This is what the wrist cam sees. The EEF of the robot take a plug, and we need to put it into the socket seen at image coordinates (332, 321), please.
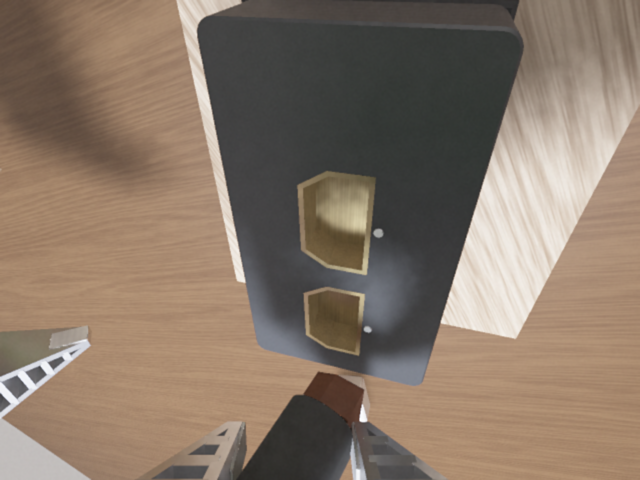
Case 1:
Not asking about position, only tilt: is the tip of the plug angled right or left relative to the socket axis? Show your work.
Tip at [339, 398]
20 mm back along its center line: [299, 466]
If it were straight, that would be at [319, 475]
The difference has a component of 21.8 px left
At about 4.22 px/mm, that's 21.8 / 4.22 = 5.2 mm
Its tail end leans asin(5.2 / 20) = 15° that way, so its tip points right
Answer: right
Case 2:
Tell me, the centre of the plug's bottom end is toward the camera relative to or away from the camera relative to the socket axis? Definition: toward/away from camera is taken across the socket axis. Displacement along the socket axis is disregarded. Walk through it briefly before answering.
Tip at [339, 398], socket at [332, 321]
Gap along the axis ≈ 12.4 mm
Pushed straight in, it lands at [349, 360]
Its miss has a component of 32.5 px away from the camera
Scale that way ≈ 2.03 px/mm
Offset = 32.5 / 2.03 = 16.0 mm
Answer: away
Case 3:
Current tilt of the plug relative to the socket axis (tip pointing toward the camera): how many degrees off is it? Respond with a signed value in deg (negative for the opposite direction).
3
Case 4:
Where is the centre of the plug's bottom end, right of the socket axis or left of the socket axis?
right
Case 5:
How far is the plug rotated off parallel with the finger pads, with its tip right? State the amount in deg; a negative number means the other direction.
31
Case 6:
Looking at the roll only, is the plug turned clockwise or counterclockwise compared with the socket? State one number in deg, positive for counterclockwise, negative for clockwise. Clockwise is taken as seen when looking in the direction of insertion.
-1
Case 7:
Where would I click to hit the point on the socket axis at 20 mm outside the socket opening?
[311, 386]
